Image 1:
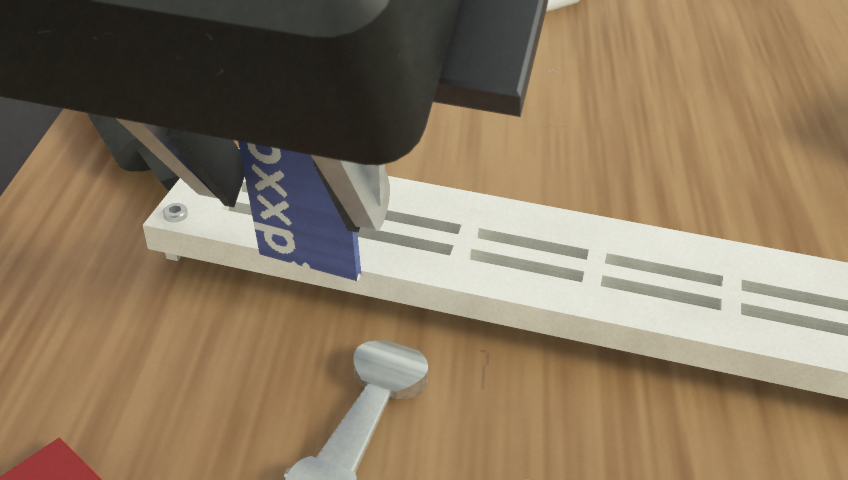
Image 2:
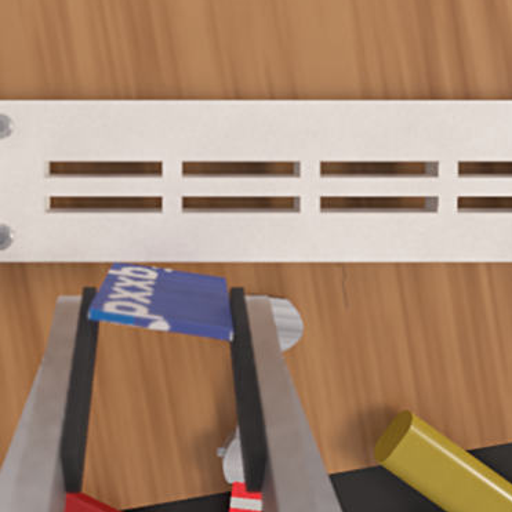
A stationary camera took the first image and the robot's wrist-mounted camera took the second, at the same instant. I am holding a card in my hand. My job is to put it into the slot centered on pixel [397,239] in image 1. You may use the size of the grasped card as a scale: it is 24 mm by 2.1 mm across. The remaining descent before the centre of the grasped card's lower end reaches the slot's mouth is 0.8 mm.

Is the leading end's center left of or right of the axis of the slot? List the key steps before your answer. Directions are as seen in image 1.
Leading end at x=309, y=265, slot at x=397, y=239
Gap along the axis ≈ 0.8 mm
Pushed straight in, it lands at x=310, y=268
Its miss has a component of 87.9 px left
Scale that way ≈ 4.52 px/mm
Offset = 87.9 / 4.52 = 19.4 mm
Answer: Left
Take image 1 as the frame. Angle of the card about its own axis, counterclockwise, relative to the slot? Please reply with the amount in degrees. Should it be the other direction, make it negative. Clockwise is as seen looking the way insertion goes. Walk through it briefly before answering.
Across its leading end, its midline runs from x=262, y=252 to x=359, y=278
Matched to the slot, that would run from x=258, y=256 to x=362, y=274
So it's rolled about 8° clockwise
Answer: -8
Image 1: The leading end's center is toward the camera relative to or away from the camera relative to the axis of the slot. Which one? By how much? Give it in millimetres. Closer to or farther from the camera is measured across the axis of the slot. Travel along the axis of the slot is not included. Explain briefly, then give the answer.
Leading end at x=309, y=265, slot at x=397, y=239
Gap along the axis ≈ 0.8 mm
Pushed straight in, it lands at x=310, y=268
Its miss has a component of 26.3 px toward the camera
Scale that way ≈ 2.99 px/mm
Offset = 26.3 / 2.99 = 8.8 mm
Answer: 8.8 mm toward
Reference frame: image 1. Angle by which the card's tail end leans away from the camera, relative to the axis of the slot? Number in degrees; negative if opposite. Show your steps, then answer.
If it were straight, the card would be seen about 48° from end-on
It's seen about 49° from end-on
Its tail end leans 49 - 48 = 1° away from the camera, so its leading end points toward the camera
Answer: 1
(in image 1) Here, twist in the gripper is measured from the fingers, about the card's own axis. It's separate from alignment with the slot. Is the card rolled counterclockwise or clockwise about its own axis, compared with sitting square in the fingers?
Clockwise
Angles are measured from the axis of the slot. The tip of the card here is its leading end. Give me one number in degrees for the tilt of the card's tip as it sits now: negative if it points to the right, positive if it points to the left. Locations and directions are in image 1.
-3°
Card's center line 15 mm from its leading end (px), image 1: x=302, y=211
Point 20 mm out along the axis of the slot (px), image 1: x=398, y=167
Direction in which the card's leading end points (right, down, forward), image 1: [0.03, 0.76, 0.65]
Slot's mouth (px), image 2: x=241, y=204
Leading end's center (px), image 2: x=169, y=274
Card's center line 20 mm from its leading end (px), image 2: x=164, y=302
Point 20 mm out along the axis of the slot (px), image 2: x=253, y=220
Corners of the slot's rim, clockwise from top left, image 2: x=181, y=196, x=300, y=196, x=300, y=213, x=181, y=213
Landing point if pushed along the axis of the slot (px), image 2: x=169, y=273
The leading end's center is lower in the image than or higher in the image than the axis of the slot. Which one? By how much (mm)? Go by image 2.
14.8 mm lower
